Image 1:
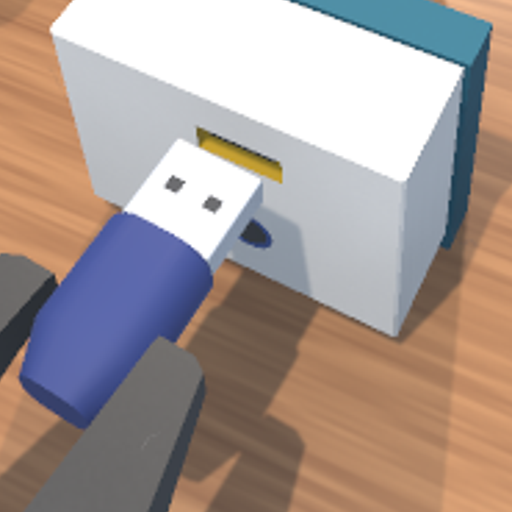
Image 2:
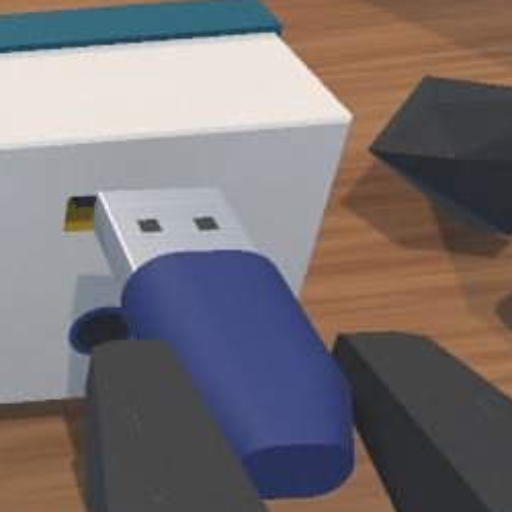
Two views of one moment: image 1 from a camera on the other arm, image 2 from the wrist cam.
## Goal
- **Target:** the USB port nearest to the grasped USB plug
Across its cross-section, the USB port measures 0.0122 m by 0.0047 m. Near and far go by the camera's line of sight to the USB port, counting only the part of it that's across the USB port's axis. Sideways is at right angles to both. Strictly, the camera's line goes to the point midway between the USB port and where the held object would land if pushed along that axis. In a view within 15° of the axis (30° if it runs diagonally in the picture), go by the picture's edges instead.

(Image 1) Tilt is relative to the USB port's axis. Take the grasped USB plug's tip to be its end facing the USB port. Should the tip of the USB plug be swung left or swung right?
It should be swung left.
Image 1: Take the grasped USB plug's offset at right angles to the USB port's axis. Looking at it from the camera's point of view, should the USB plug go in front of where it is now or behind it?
behind
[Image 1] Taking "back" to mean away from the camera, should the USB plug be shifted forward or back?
back
